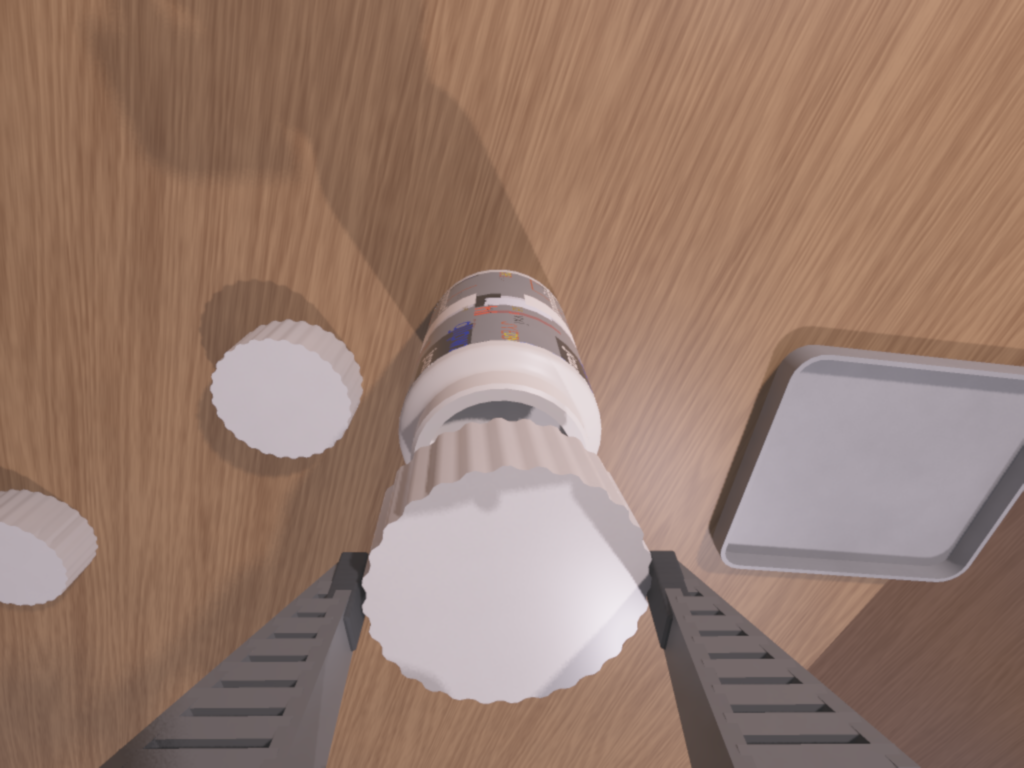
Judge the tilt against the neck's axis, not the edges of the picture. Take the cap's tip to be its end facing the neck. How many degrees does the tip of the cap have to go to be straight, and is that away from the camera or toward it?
8°, toward the camera
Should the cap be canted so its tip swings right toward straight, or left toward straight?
Right
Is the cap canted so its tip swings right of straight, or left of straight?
Left
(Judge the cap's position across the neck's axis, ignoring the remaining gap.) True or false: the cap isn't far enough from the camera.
False
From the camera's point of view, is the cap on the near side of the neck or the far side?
The far side.
